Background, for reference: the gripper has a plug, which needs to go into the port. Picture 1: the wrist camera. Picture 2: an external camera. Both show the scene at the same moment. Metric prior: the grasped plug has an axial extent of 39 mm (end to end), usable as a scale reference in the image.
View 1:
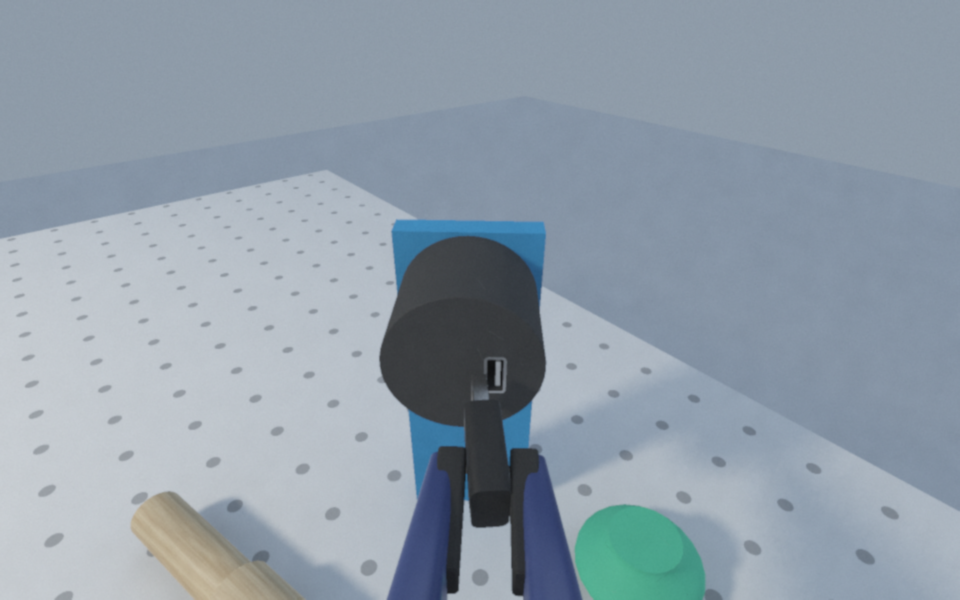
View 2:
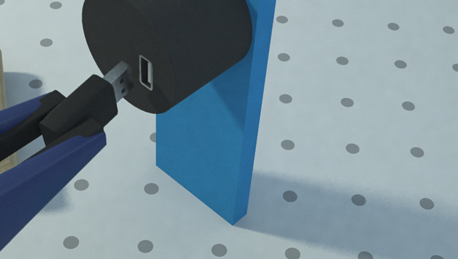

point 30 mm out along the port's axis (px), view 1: [494, 451]
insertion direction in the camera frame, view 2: [0.68, -0.51, 0.53]
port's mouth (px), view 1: [495, 375]
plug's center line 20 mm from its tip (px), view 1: [484, 442]
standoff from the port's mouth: 4.3 mm
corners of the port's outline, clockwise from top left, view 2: [140, 56], [150, 63], [150, 88], [141, 81]
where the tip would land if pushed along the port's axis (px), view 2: [136, 68]
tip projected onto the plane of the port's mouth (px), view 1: [479, 377]
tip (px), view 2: [128, 73]
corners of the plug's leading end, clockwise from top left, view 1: [471, 373], [486, 373], [485, 399], [471, 400]
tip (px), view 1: [478, 387]
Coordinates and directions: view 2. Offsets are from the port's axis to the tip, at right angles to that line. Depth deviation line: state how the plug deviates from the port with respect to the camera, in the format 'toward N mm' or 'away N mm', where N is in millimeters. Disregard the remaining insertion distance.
away 3.9 mm
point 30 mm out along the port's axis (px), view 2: [82, 113]
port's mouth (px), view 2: [146, 72]
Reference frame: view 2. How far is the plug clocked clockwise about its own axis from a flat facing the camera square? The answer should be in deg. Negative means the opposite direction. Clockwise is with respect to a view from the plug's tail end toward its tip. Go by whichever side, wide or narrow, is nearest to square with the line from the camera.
-34
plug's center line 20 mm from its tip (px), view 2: [90, 107]
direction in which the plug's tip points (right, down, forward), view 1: [-0.08, -0.63, 0.78]
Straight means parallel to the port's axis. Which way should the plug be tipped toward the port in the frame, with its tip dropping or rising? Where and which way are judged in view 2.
dropping
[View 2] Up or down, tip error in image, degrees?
Up 9°
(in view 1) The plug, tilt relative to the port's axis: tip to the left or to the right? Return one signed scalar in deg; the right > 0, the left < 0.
-6
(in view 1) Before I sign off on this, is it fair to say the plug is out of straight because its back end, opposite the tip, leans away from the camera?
Yes
